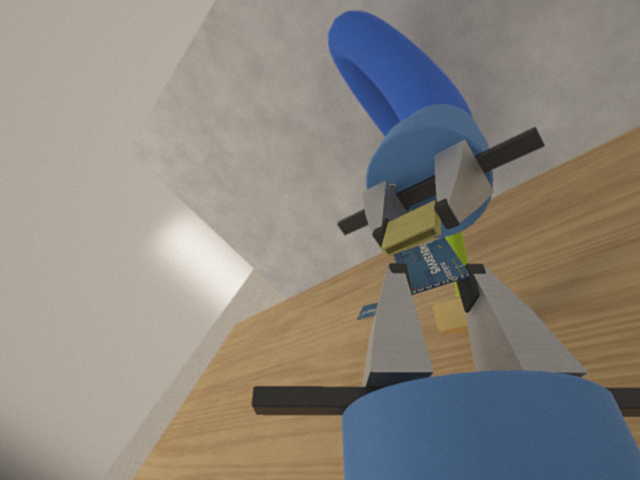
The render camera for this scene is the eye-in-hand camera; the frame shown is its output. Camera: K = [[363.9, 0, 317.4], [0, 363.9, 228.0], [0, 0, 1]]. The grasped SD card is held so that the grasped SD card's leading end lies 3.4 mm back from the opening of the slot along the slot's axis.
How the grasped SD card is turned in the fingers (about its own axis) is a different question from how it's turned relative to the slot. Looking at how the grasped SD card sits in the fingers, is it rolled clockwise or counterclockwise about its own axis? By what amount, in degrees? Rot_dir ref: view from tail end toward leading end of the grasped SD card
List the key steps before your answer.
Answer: Across its leading end, its midline runs from [393, 255] to [444, 238]
Square in the fingers, that would run from [392, 246] to [445, 247]
So it's rolled about 23° counterclockwise
Answer: Counterclockwise, 23 degrees
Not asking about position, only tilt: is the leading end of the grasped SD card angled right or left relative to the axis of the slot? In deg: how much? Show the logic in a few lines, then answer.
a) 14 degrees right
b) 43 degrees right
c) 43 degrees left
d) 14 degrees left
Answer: Leading end at [418, 247]
30 mm back along its center line: [436, 282]
If it were straight, that would be at [414, 287]
The difference has a component of 20.5 px right
At about 2.73 px/mm, that's 20.5 / 2.73 = 7.5 mm
Its tail end leans asin(7.5 / 30) = 14° that way, so its leading end points left
Answer: d
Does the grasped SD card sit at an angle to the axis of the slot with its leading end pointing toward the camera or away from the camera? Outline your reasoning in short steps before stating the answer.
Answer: Leading end at [418, 247]
30 mm back along its center line: [436, 282]
If it were straight, that would be at [414, 287]
The difference has a component of 6.7 px toward the camera
At about 2.09 px/mm, that's 6.7 / 2.09 = 3.2 mm
Its tail end leans asin(3.2 / 30) = 6° that way, so its leading end points away from the camera
Answer: Away
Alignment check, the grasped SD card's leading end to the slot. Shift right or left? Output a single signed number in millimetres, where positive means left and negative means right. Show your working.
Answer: Leading end at [418, 247], slot at [410, 241]
Gap along the axis ≈ 3.4 mm
Pushed straight in, it lands at [419, 243]
Its miss has a component of 9.5 px right
Scale that way ≈ 2.23 px/mm
Offset = 9.5 / 2.23 = 4.3 mm
Answer: +4.3
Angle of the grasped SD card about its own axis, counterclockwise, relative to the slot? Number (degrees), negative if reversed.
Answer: -13
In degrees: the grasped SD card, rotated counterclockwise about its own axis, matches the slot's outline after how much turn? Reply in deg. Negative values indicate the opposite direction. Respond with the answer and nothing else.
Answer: +13
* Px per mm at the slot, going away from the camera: 1.8
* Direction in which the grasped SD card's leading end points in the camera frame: [0.04, -0.40, 0.92]
